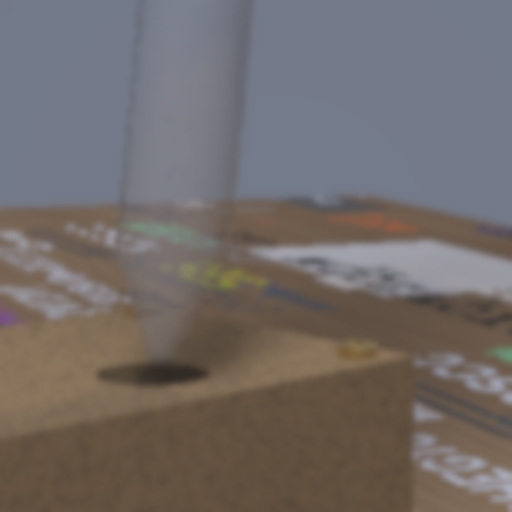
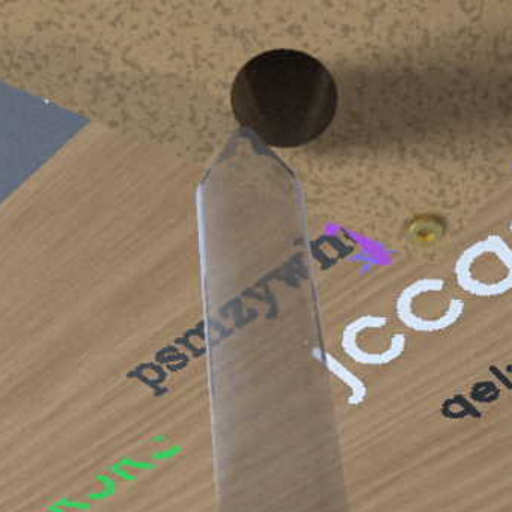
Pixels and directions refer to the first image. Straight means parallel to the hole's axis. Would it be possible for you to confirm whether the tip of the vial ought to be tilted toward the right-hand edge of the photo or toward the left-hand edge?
It ought to be tilted toward the right-hand edge.
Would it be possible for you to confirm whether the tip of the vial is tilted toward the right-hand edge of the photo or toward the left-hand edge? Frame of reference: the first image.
It is tilted toward the left-hand edge.
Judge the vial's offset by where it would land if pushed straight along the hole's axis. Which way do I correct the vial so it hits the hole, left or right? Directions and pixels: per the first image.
left
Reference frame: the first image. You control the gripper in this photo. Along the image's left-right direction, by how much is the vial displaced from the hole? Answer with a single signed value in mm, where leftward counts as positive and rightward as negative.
-1.1 mm
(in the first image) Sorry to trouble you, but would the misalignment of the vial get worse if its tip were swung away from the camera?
No
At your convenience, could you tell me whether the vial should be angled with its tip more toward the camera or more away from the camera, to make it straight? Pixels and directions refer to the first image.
Away
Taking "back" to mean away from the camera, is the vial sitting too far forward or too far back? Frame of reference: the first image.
too far forward
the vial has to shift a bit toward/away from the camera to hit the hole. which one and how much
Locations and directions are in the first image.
away, 6.5 mm
